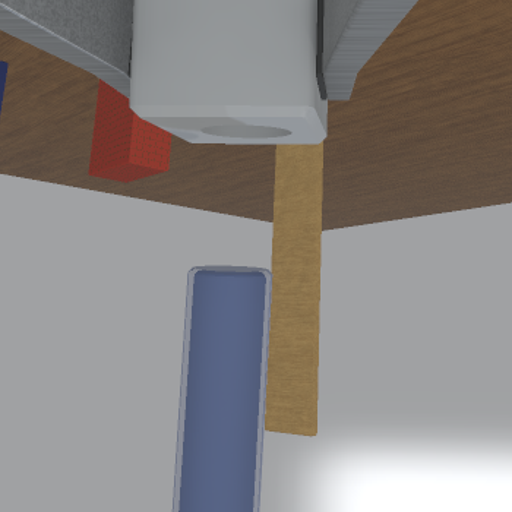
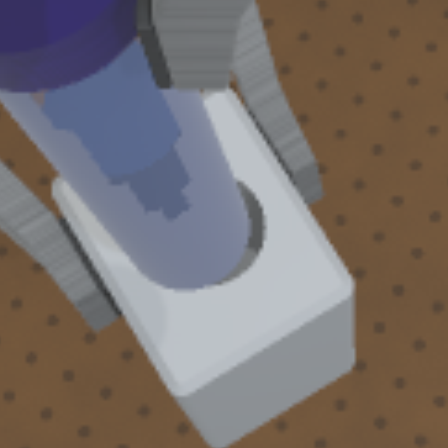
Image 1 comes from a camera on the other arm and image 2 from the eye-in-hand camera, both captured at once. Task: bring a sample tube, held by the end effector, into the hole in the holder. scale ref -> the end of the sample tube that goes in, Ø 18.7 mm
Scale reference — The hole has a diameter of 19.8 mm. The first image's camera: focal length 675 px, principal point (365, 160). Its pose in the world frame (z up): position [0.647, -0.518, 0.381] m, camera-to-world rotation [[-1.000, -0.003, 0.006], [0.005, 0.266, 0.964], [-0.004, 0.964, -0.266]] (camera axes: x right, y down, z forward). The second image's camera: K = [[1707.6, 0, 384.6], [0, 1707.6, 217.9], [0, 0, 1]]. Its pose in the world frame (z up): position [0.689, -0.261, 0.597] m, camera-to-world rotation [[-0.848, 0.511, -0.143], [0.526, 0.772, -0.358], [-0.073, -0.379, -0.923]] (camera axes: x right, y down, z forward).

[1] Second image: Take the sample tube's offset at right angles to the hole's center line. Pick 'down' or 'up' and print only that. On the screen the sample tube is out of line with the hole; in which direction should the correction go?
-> up

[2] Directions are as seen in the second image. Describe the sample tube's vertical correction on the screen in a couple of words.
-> Move it up

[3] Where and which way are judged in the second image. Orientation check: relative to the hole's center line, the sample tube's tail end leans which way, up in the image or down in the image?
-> Down

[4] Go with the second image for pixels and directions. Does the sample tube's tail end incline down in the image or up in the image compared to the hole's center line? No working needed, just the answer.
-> Down

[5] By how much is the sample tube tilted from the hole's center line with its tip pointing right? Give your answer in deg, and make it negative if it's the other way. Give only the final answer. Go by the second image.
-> +1.5
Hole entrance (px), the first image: (246, 132)
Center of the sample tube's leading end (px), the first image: (230, 268)
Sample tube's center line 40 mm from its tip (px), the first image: (219, 452)
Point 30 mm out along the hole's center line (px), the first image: (243, 270)
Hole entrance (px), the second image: (206, 228)
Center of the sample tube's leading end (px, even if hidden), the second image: (187, 230)
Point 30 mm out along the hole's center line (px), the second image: (188, 180)
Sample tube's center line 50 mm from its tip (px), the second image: (136, 143)
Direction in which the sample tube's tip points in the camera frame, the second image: [0.01, 0.21, 0.98]
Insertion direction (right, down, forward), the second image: [-0.02, 0.25, 0.97]
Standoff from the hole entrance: 30.0 mm
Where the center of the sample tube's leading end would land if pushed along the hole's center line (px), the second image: (205, 273)
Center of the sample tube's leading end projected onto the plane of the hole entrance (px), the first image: (234, 136)

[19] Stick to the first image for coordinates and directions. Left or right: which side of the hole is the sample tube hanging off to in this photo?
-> left

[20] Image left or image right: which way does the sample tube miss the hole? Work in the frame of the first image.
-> Image left

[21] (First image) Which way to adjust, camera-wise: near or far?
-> Near.
